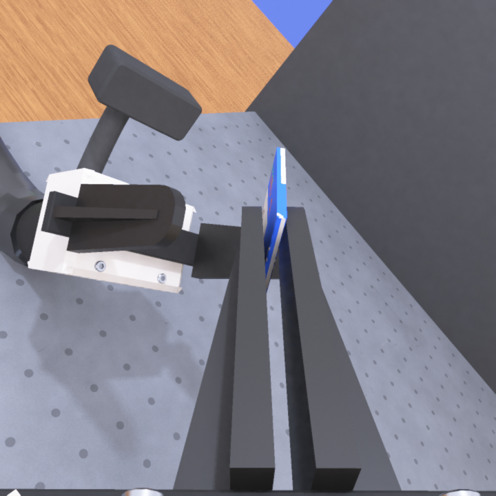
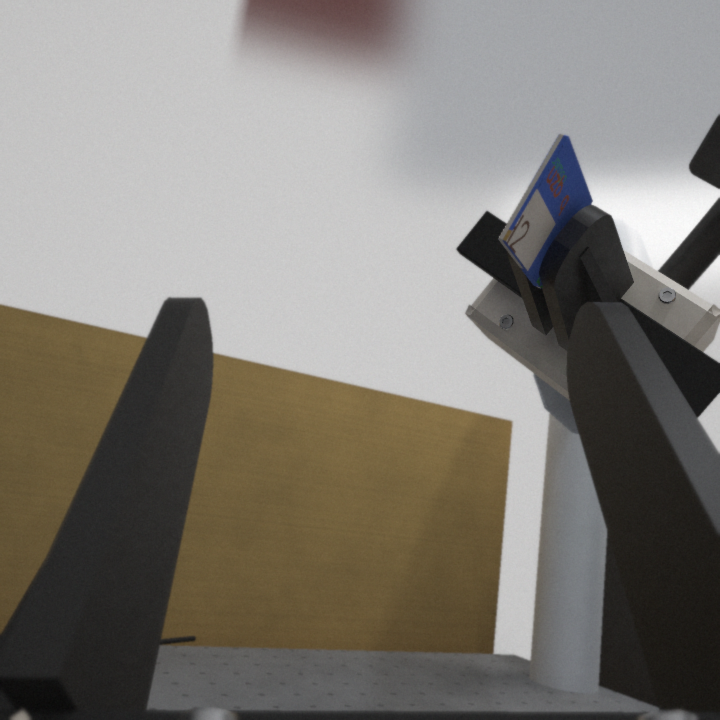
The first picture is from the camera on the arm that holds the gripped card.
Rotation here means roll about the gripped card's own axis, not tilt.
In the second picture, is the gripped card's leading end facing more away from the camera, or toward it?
toward
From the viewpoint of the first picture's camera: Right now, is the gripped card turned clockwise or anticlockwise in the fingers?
clockwise
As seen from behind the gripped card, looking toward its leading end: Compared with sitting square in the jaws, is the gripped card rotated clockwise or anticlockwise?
clockwise
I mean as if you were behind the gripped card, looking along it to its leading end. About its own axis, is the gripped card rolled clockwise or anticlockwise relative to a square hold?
clockwise
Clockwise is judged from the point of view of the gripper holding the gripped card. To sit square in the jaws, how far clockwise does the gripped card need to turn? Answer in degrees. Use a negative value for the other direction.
-9
